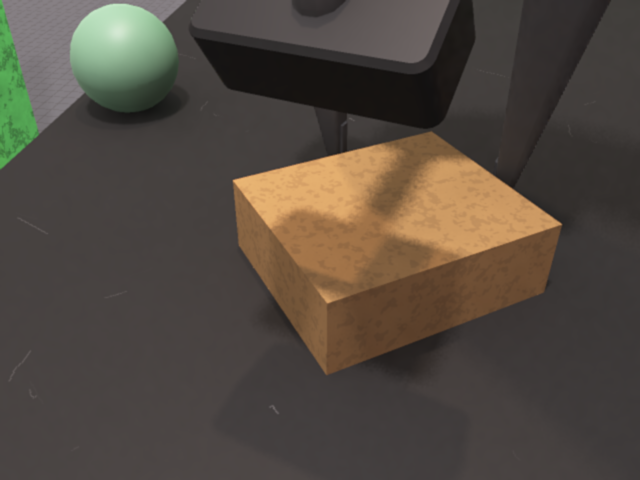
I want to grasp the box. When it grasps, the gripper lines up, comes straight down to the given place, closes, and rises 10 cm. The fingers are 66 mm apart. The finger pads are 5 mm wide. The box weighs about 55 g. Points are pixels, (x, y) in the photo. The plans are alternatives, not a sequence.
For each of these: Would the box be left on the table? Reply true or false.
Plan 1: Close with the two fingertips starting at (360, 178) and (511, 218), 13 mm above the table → true
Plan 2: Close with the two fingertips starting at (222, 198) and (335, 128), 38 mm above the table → true
